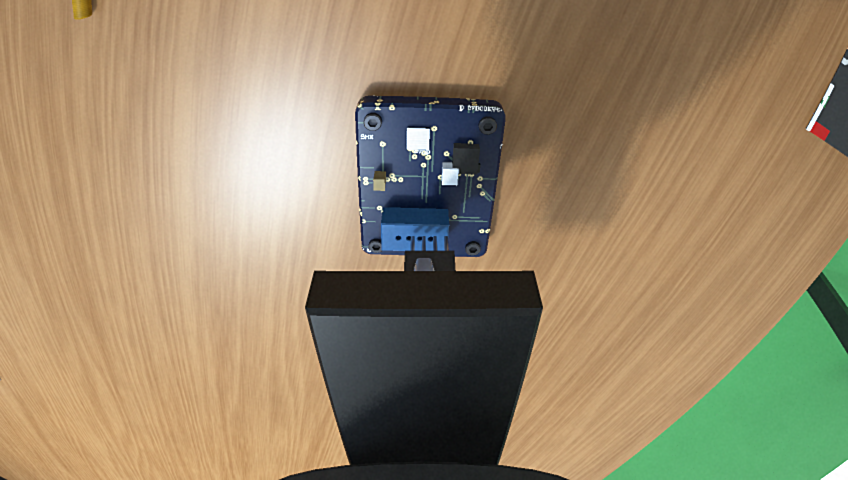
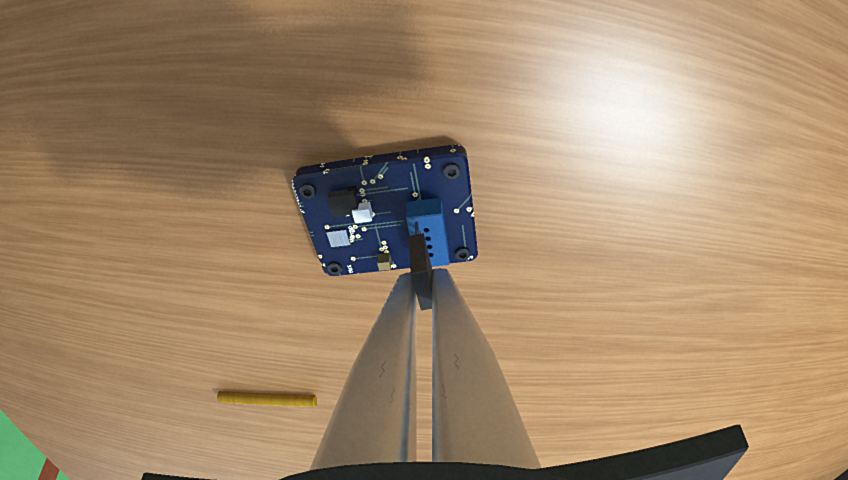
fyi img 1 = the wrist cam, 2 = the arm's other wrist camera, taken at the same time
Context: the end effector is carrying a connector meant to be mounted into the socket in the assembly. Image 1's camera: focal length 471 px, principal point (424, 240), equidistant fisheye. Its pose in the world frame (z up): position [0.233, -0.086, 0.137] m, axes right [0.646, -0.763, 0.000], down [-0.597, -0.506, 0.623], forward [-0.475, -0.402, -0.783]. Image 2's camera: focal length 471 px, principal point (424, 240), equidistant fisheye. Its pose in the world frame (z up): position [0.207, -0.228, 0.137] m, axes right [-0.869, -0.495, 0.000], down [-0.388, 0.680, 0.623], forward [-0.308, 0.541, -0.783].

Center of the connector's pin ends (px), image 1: (429, 237)
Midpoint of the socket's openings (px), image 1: (414, 238)
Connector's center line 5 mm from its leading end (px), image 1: (429, 248)
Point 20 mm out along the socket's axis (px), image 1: (413, 281)
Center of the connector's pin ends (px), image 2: (419, 236)
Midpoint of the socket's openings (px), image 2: (428, 243)
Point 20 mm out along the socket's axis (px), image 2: (429, 285)
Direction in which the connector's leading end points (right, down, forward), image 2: [-0.05, -0.62, 0.79]
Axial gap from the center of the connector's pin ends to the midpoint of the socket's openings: 0.0019 m
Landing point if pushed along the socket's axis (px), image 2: (419, 232)
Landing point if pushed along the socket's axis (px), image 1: (429, 233)

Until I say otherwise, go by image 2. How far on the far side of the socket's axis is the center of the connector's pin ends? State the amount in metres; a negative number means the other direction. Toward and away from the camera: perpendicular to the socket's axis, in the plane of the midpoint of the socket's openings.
-0.0043

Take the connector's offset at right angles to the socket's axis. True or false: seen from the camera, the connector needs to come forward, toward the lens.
False

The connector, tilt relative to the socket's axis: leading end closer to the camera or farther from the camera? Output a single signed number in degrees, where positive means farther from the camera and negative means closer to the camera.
0

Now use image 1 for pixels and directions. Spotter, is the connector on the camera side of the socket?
Yes
